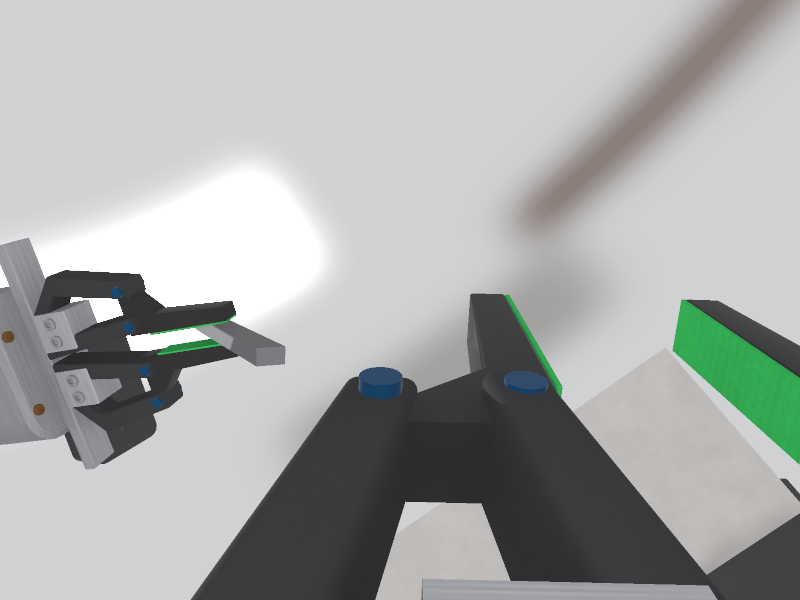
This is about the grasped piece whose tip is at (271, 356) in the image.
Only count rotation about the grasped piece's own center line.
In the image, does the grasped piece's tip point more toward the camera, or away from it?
Toward
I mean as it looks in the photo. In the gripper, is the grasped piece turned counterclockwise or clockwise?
Clockwise
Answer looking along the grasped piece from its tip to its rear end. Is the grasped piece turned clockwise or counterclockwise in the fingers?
Clockwise
